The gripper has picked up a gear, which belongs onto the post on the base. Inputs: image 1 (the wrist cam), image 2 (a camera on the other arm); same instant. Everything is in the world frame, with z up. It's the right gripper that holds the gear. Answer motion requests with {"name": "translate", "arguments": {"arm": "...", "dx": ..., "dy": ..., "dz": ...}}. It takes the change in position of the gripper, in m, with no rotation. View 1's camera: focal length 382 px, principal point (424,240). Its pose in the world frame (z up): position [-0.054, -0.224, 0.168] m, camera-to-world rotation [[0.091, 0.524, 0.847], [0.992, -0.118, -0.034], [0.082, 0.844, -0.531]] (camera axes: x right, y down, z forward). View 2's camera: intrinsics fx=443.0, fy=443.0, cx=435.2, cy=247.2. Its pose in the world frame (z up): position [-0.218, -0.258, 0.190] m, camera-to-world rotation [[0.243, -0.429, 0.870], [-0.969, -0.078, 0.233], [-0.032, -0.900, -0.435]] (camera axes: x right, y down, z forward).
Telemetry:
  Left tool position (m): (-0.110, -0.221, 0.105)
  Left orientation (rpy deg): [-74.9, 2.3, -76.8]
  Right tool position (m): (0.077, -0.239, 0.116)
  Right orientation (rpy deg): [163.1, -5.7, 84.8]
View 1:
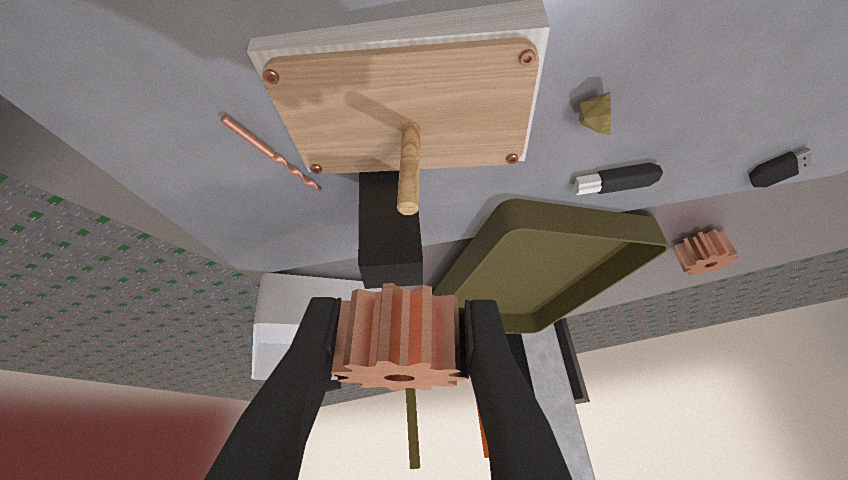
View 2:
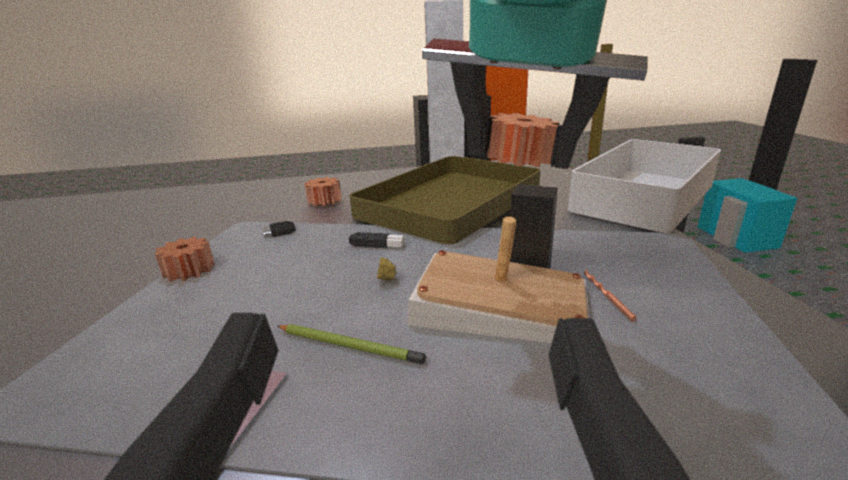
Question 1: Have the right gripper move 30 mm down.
{"name": "translate", "arguments": {"arm": "right", "dx": 0.000, "dy": 0.000, "dz": -0.030}}
